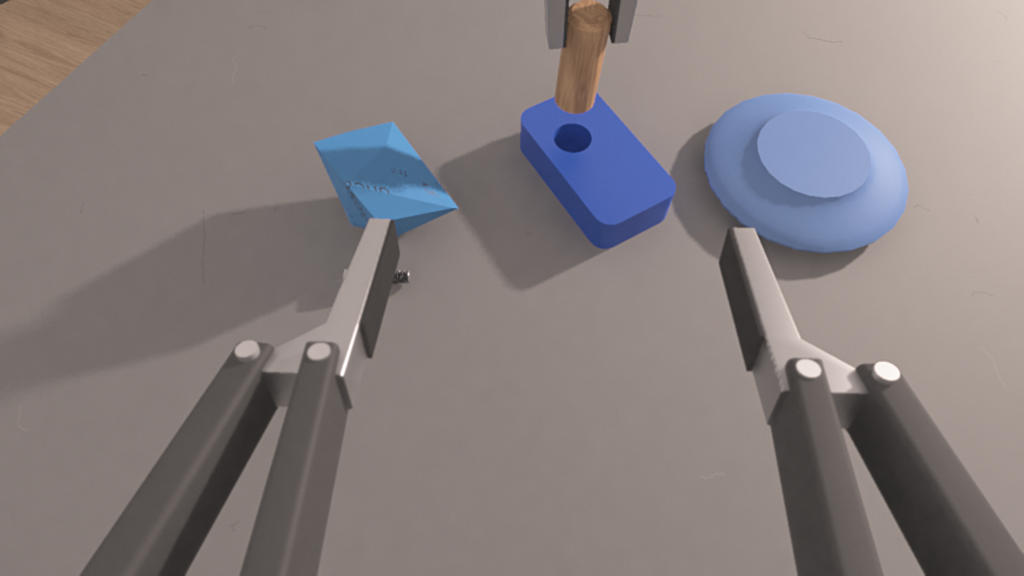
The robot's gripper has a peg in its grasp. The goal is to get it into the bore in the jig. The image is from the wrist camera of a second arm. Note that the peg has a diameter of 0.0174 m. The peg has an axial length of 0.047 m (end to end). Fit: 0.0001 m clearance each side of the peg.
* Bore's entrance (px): (572, 137)
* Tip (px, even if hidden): (573, 102)
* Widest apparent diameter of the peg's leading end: 31 px
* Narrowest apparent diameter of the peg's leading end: 23 px
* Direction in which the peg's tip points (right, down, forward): [-0.04, 0.47, 0.88]
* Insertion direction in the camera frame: [-0.01, 0.48, 0.88]
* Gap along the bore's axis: 18.2 mm
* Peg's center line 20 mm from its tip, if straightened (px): (578, 66)
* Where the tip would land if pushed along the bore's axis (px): (570, 130)
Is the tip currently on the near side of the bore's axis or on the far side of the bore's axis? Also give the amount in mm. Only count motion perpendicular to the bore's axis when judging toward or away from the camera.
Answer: 4.2 mm to the far side
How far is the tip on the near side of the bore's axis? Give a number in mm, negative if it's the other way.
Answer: -4.2
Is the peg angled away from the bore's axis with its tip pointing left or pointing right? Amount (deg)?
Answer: 2 degrees left
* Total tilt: 2 degrees
